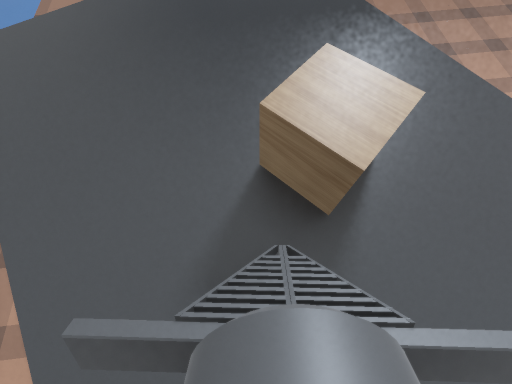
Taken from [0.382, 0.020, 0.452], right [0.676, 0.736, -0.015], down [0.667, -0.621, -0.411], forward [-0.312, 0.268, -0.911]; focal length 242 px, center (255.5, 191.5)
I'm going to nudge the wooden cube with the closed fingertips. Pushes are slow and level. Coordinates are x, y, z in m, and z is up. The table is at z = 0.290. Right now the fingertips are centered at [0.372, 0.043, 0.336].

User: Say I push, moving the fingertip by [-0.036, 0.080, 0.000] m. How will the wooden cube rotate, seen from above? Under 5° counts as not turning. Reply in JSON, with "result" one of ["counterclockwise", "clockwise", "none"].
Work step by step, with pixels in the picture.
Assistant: The push goes from [281, 248] to [333, 115].
In the picture, it goes mostly up.
The center of mass is at [327, 134]. Projected to the push's height, it's at [334, 119].
The push's line passes through the center of mass.
Pushing up, through the center of mass, slides it with almost no turn.
Answer: {"result": "none"}
